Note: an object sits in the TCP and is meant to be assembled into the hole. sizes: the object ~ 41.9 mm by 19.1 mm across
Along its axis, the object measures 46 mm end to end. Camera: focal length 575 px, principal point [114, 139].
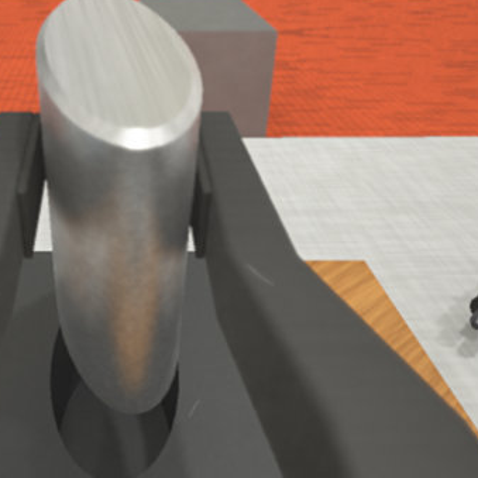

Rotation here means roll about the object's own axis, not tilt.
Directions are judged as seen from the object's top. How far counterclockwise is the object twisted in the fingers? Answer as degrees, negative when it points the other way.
+9
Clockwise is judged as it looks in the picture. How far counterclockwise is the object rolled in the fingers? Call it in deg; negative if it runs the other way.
+9
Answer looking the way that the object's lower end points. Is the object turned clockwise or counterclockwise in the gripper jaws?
counterclockwise
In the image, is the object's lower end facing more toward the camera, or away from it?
away
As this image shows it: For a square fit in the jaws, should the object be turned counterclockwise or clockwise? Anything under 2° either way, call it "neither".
clockwise
